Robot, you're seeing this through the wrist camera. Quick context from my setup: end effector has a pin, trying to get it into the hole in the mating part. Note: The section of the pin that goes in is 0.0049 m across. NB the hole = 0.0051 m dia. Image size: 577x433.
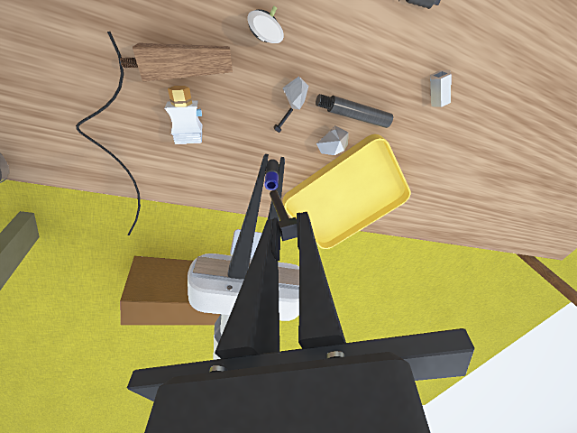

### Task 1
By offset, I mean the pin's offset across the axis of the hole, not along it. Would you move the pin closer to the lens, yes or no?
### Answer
Yes
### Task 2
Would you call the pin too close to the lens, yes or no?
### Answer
No
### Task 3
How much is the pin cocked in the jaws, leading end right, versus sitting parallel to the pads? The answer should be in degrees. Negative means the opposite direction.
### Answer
-16
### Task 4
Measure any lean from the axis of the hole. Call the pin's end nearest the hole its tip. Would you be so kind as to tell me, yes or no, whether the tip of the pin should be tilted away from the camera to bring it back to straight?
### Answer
No
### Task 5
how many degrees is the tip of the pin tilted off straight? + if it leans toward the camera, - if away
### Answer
-6°
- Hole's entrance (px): (271, 185)
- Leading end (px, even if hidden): (273, 192)
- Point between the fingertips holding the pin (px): (288, 219)
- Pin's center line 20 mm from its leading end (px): (282, 213)
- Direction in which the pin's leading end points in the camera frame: [-0.27, -0.60, 0.75]
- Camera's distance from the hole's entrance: 16.5 cm
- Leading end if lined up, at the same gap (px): (270, 190)
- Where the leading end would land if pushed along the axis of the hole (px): (273, 187)
